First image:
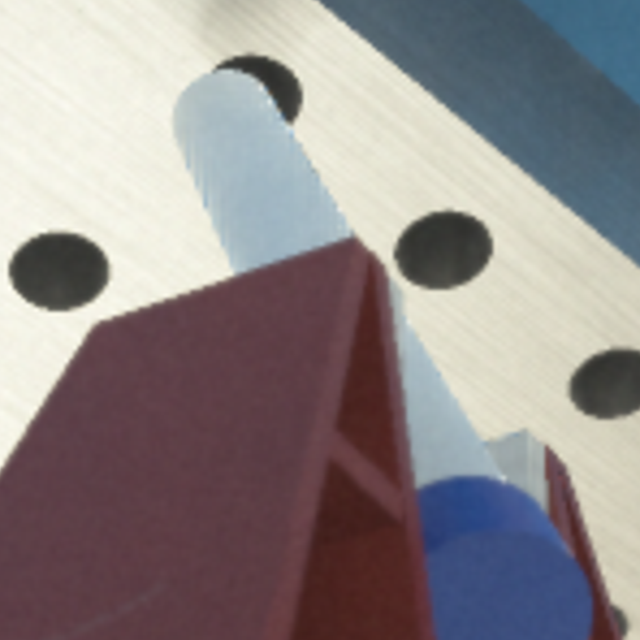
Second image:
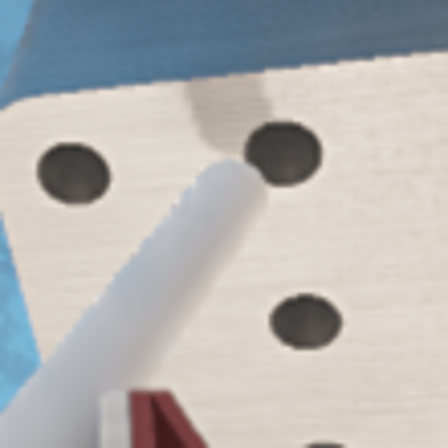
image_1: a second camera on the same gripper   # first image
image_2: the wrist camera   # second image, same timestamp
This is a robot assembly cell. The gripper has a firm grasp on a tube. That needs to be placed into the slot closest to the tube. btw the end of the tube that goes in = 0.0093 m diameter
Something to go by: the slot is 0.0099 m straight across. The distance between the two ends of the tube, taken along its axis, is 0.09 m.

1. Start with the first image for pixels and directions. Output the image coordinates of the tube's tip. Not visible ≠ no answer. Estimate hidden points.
(222, 117)

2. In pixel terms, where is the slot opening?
(249, 100)

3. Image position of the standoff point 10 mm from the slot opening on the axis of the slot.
(257, 162)

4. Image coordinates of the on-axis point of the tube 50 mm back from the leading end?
(334, 331)

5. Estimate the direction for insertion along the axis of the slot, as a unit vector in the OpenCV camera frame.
[-0.10, -0.64, 0.76]

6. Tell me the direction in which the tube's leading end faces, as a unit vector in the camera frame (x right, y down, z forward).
[-0.20, -0.38, 0.90]

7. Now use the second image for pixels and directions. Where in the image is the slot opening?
(282, 154)

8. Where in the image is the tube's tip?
(232, 194)

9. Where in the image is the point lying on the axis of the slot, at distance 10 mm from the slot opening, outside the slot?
(278, 200)

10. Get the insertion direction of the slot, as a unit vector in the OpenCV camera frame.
[0.18, -0.66, 0.72]

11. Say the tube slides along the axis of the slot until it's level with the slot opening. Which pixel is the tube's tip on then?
(238, 151)

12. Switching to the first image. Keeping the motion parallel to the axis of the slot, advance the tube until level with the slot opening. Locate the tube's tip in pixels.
(216, 59)

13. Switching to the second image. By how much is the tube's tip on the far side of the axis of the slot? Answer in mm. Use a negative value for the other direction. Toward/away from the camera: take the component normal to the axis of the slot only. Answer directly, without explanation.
0.1

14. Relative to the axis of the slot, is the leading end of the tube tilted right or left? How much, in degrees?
right, 11°

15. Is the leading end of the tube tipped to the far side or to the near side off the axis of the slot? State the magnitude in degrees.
far side, 14°

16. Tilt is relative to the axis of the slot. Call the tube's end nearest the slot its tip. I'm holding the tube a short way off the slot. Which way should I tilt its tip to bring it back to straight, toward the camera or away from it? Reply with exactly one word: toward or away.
toward

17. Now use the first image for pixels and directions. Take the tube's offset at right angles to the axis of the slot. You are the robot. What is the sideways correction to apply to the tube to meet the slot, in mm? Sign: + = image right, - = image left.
+2.6 mm
